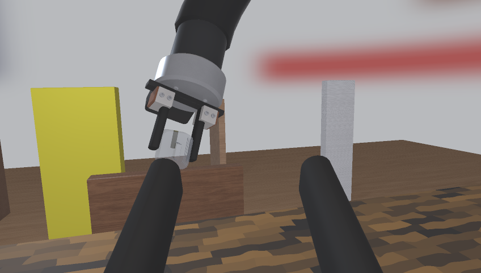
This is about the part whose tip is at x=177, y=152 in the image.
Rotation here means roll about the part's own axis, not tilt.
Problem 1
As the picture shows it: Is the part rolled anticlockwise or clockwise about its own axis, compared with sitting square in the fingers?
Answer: Anticlockwise

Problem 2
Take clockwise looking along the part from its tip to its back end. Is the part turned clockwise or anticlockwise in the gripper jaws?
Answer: Anticlockwise
